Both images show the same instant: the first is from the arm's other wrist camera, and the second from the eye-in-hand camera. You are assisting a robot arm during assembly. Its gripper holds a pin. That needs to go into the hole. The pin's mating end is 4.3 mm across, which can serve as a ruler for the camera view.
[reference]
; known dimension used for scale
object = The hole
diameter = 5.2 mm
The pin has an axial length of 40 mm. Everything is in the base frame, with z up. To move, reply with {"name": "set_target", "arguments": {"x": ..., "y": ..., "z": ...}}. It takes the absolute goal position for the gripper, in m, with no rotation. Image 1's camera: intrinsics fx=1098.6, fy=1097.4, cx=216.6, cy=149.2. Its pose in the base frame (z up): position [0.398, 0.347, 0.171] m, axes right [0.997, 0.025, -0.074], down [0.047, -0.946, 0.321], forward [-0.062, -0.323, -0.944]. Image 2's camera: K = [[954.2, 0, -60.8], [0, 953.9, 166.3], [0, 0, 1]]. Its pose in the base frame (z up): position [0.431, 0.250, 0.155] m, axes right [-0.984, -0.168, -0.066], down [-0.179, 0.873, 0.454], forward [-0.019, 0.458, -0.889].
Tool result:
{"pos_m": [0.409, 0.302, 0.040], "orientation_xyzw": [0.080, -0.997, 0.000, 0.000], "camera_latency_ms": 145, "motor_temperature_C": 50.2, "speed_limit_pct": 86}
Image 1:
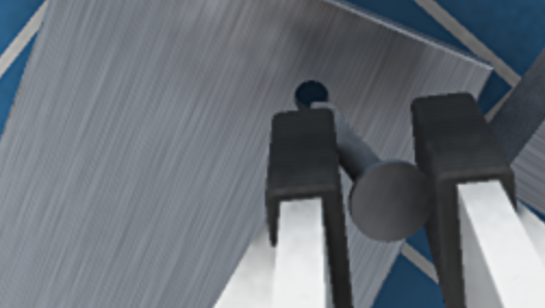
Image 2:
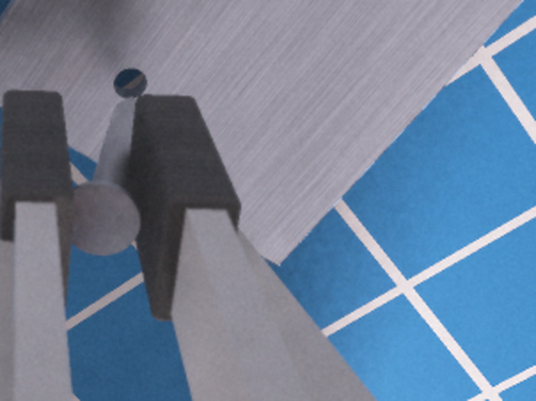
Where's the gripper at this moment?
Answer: [0.409, 0.302, 0.040]
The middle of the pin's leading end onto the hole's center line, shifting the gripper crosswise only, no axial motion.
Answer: {"name": "set_target", "arguments": {"x": 0.409, "y": 0.302, "z": 0.040}}
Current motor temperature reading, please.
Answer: 50.2 C
